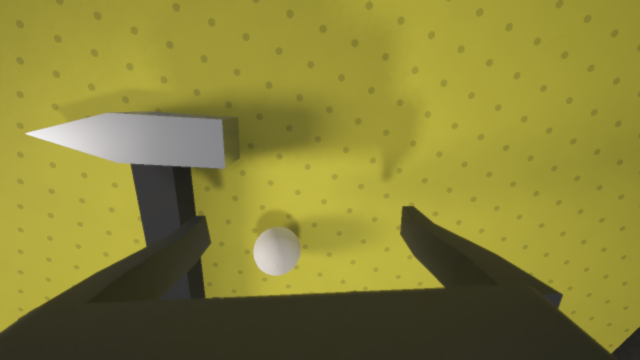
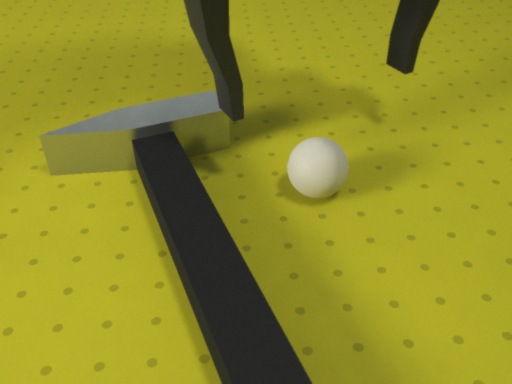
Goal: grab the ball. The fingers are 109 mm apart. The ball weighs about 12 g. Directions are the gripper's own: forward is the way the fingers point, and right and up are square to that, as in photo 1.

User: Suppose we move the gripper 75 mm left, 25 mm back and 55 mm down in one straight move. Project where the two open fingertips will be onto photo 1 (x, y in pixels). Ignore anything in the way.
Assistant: (66, 350) and (269, 341)

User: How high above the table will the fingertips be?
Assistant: 69 mm

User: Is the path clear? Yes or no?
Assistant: Yes

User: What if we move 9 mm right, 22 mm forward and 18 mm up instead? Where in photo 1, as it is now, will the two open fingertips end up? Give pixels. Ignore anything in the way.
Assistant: (232, 185) and (405, 177)

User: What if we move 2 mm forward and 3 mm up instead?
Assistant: (209, 223) and (400, 214)

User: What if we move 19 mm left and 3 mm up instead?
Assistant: (173, 226) and (367, 217)

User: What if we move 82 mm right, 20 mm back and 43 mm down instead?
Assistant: (358, 312) and (559, 303)

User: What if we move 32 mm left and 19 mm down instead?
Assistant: (161, 260) and (345, 252)

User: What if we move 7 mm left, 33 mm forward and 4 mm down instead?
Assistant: (220, 211) and (374, 204)

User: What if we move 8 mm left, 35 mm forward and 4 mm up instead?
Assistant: (217, 200) and (372, 193)

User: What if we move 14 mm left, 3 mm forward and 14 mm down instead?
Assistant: (192, 248) and (375, 240)
